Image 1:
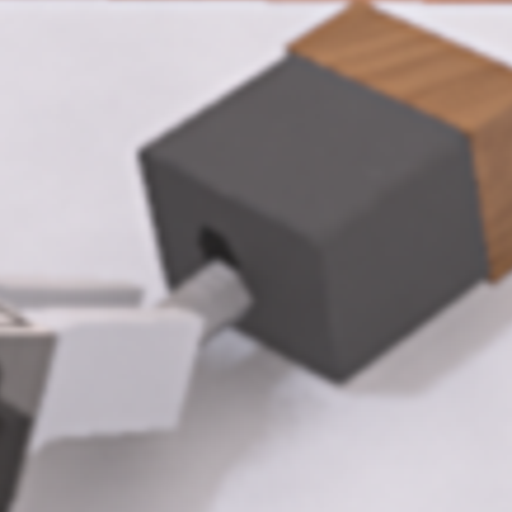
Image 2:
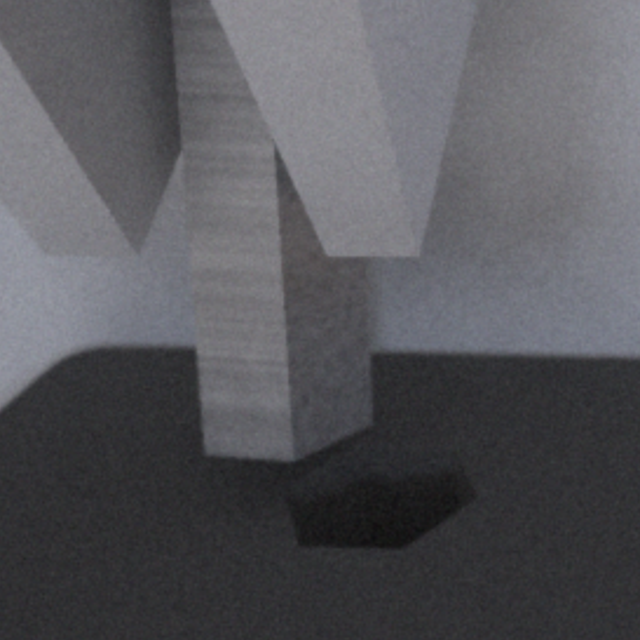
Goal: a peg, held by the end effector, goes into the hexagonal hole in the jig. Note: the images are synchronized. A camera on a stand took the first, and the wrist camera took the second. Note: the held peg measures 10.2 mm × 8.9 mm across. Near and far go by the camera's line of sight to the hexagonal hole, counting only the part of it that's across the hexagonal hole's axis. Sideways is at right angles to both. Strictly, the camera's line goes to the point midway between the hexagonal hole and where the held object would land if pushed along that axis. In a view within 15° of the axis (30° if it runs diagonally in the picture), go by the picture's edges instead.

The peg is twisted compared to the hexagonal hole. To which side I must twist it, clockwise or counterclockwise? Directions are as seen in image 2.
Counterclockwise
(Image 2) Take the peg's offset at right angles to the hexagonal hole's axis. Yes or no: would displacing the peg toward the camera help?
Yes
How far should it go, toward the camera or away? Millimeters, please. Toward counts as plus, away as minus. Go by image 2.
+4.6 mm
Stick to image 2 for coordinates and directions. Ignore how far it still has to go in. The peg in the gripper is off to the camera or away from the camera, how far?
Away from the camera, 4.6 mm.
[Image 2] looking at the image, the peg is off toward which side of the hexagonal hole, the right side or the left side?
the left side
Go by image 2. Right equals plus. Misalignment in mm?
-4.6 mm
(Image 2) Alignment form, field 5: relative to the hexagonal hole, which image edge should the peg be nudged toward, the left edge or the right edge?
Right edge
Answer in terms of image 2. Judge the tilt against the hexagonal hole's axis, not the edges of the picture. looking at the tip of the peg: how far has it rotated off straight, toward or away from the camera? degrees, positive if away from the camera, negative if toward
-2°
